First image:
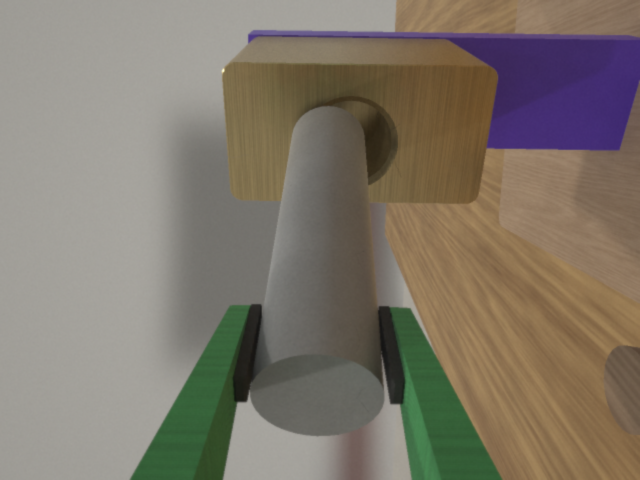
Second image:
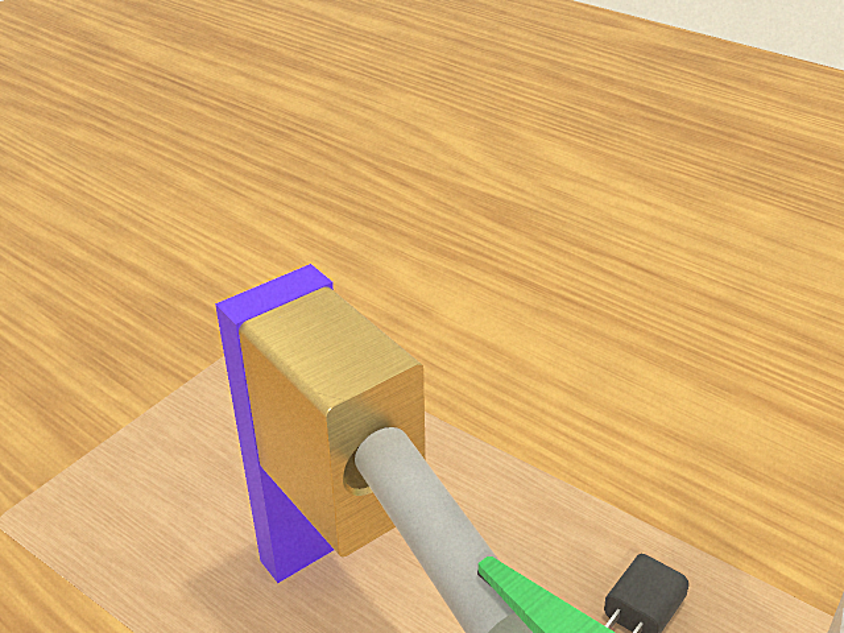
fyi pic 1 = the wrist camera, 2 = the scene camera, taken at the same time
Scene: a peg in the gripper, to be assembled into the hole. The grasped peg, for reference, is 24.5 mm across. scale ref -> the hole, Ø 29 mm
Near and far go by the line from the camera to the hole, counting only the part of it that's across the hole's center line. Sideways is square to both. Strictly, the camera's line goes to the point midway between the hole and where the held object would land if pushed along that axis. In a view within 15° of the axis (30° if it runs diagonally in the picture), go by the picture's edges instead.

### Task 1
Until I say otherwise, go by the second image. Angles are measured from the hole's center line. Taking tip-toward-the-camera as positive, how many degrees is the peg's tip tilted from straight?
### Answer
-6 degrees
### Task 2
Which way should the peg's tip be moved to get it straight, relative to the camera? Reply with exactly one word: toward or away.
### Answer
toward
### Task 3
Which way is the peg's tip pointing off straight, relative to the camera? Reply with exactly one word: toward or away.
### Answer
away
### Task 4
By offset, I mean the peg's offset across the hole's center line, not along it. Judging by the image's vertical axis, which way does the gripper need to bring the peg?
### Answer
Down
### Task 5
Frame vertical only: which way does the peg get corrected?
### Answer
Toward the bottom
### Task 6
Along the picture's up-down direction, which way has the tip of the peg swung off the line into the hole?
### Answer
Upward
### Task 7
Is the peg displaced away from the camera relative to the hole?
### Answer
No
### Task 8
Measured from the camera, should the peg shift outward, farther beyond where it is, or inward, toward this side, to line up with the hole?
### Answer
Outward
